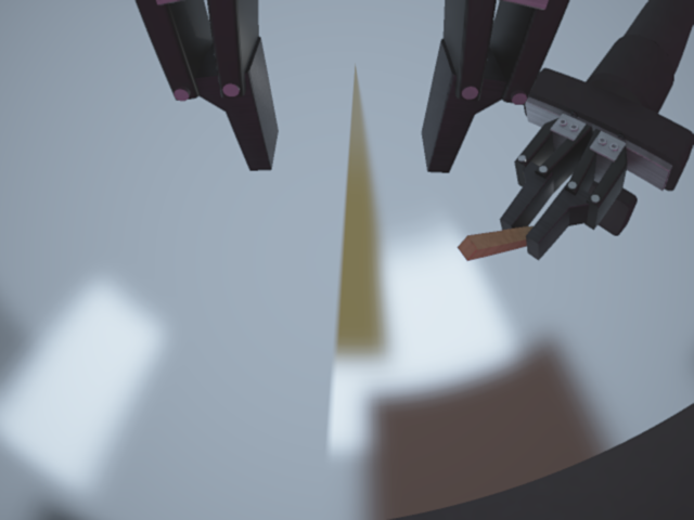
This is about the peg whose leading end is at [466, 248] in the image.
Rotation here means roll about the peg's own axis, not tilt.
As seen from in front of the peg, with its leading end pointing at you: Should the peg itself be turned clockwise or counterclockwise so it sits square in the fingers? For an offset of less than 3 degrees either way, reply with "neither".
counterclockwise
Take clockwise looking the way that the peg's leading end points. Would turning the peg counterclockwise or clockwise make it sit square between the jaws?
clockwise
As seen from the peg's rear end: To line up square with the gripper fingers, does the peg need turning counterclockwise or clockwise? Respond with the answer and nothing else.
clockwise
